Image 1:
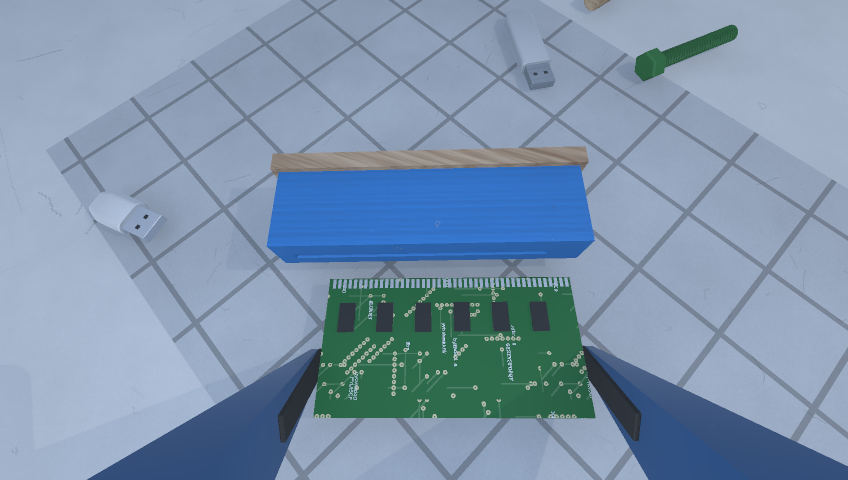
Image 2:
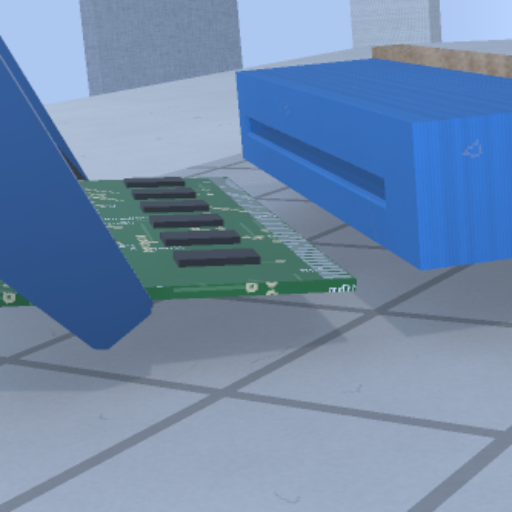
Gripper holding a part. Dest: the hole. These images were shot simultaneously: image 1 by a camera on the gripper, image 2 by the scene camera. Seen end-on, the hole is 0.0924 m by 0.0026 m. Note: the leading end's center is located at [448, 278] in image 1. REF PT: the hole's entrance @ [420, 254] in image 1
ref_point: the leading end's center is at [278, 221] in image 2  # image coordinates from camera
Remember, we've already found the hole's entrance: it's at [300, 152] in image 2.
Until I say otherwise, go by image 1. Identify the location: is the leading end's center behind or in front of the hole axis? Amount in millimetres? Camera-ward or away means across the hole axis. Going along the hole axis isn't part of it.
9.2 mm behind
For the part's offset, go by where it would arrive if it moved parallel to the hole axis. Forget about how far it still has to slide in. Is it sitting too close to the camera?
No
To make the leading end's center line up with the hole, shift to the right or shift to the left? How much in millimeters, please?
10.4 mm left
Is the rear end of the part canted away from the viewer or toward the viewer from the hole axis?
toward
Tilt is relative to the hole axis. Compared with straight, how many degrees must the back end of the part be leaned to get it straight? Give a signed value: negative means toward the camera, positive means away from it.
+5°
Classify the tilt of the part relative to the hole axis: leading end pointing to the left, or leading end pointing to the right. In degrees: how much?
0°
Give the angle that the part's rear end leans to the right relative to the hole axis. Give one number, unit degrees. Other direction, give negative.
0
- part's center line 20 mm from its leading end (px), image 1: [450, 330]
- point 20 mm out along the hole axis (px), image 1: [420, 308]
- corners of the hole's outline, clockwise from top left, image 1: [298, 255], [543, 250], [541, 253], [301, 257]
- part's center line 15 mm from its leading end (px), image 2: [184, 224]
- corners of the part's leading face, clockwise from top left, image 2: [230, 178], [352, 274], [351, 286], [230, 186]
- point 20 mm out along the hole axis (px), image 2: [181, 165]
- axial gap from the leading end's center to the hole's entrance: 6.8 mm
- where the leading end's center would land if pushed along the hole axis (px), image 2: [320, 216]
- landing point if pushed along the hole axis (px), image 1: [448, 261]
